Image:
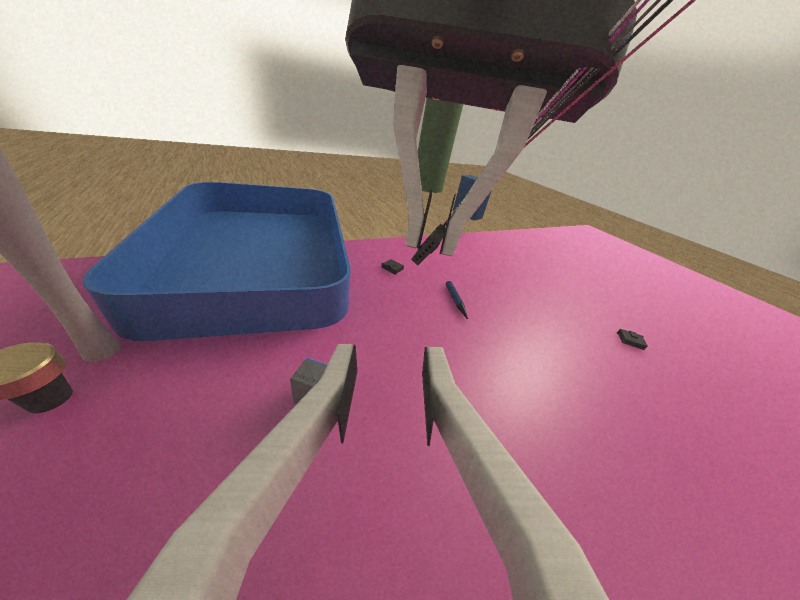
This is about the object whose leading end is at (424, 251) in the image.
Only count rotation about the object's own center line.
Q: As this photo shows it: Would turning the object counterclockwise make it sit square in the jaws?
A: yes
